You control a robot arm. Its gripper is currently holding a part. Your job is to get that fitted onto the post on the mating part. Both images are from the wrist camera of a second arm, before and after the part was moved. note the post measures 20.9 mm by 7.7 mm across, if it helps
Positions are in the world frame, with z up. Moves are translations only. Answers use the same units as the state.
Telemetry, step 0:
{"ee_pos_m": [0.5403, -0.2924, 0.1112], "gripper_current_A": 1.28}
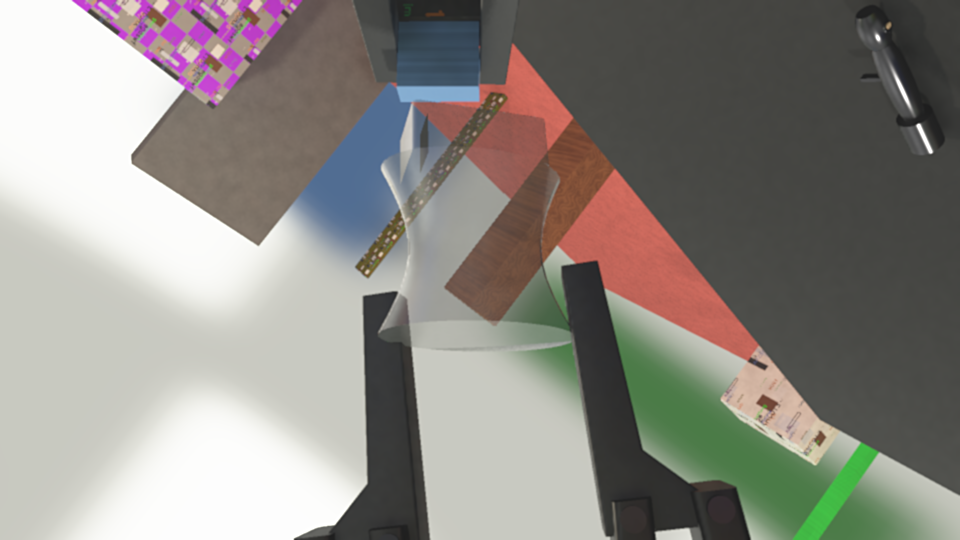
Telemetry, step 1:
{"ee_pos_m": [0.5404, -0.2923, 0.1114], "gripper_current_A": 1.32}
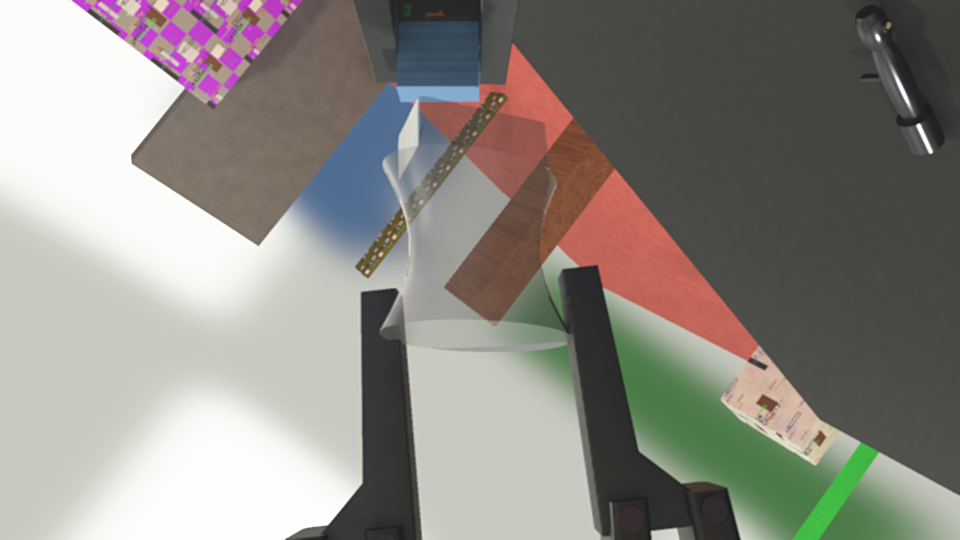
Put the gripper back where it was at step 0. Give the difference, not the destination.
[-0.0001, -0.0001, -0.0002]
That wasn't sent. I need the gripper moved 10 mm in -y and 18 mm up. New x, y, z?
[0.5404, -0.3023, 0.1294]
